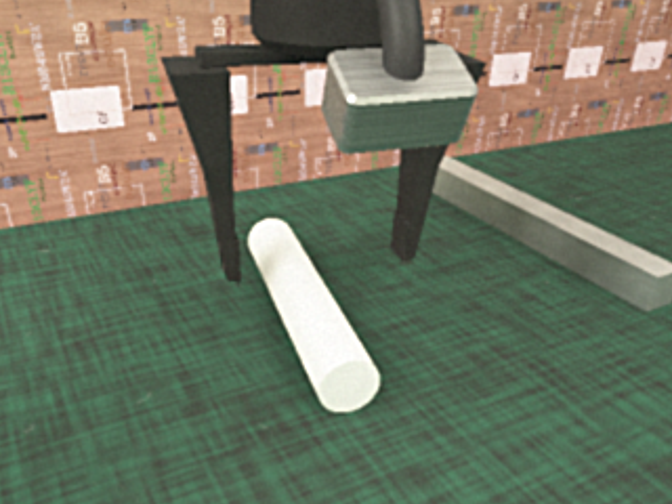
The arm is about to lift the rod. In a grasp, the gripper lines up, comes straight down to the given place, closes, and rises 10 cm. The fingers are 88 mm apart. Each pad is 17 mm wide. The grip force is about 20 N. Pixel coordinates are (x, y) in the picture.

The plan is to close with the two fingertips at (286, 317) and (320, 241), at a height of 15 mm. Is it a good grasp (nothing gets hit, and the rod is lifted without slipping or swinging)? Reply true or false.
false
